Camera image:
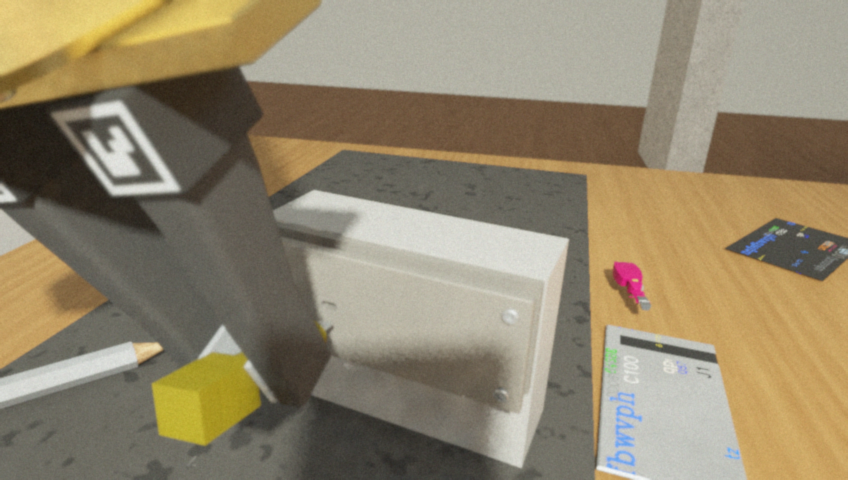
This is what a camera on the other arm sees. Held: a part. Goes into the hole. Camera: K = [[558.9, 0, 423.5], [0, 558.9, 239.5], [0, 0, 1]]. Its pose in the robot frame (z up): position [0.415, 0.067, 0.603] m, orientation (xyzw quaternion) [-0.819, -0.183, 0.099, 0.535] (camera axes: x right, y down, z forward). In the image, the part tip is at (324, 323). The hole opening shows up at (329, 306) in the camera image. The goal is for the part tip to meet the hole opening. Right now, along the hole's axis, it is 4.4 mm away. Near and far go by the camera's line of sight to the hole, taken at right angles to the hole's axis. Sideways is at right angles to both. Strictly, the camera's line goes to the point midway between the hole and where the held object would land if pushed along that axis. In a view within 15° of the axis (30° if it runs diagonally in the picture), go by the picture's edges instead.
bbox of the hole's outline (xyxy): [321, 301, 337, 311]
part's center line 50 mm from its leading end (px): (205, 397)
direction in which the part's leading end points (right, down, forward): [0.38, -0.20, 0.90]
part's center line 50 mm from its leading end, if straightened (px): (205, 428)
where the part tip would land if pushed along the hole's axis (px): (332, 316)

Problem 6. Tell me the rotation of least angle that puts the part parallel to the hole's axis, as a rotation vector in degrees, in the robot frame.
[10, 0, -1]

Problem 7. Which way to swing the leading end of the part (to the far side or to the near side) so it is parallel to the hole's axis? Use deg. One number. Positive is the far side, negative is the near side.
-8

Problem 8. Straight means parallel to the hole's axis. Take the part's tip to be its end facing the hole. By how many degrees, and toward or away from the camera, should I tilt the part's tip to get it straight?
8 degrees, toward the camera.

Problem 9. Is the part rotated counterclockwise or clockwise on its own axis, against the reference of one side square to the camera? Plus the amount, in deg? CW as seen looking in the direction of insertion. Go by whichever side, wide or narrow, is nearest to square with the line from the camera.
clockwise, 32°

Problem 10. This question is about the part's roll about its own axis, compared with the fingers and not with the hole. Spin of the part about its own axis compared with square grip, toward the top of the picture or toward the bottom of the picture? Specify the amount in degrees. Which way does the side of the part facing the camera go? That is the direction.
down, 3°

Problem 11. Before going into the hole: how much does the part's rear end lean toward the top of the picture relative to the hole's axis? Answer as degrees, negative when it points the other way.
6

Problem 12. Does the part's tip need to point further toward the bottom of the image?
No

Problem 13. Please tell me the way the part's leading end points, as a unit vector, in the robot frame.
[-0.02, 0.98, -0.18]

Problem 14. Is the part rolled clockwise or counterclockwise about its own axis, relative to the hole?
counterclockwise

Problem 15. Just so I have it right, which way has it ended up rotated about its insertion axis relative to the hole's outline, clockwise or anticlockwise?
Anticlockwise

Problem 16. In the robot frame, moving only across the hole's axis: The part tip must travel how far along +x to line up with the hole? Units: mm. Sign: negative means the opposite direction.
-1.1
